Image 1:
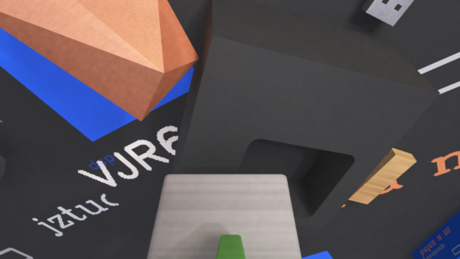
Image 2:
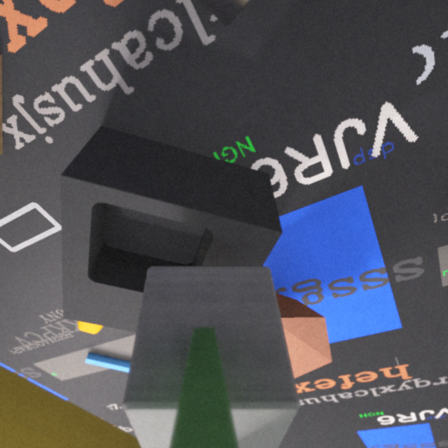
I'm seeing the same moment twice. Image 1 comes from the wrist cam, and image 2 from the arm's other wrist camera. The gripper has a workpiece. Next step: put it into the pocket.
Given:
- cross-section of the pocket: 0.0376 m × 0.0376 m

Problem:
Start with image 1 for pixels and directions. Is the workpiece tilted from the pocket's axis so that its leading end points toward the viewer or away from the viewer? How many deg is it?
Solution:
Away, 1.4°

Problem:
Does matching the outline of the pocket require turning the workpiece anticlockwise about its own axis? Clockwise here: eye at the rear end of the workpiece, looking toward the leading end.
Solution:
No

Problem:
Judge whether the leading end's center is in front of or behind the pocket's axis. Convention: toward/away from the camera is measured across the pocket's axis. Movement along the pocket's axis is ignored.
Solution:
In front

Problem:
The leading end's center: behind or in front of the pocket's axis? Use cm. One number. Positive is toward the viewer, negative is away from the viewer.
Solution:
0.8

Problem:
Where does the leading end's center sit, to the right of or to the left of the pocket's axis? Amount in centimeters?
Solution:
Left, 2.1 cm

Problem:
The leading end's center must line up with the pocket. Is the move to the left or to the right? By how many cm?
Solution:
Right, 2.1 cm

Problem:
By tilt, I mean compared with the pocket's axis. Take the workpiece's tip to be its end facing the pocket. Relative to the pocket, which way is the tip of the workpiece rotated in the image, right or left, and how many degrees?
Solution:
Right, 2.7 degrees

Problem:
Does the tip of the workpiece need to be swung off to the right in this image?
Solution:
No.
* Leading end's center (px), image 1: (226, 208)
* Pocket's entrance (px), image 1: (285, 184)
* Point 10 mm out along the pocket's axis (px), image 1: (290, 207)
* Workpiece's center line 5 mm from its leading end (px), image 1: (226, 222)
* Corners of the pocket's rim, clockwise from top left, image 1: (252, 137), (359, 156), (309, 219), (220, 208)
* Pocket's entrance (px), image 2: (146, 258)
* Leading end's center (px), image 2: (208, 301)
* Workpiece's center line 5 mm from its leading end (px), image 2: (208, 315)
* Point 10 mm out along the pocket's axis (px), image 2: (139, 281)
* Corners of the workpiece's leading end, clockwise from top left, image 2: (151, 266), (267, 266), (254, 329), (161, 329)
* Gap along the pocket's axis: 1.3 cm
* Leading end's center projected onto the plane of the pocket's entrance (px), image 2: (210, 270)
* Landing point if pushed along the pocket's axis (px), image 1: (224, 177)
